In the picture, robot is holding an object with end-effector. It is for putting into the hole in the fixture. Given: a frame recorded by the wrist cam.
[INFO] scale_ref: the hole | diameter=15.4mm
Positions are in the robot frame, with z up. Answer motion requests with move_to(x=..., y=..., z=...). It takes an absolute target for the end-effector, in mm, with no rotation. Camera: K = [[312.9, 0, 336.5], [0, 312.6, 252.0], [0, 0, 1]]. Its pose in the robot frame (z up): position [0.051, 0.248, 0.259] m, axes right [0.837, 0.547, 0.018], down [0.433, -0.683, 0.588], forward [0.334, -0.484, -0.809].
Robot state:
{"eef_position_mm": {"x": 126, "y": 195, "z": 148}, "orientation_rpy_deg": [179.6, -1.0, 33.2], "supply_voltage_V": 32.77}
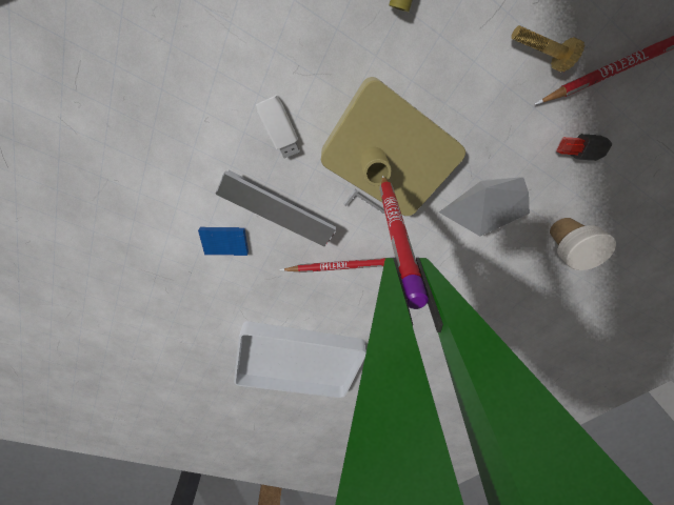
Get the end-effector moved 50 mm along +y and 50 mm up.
move_to(x=126, y=245, z=198)

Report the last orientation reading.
[179.6, -1.0, 33.2]
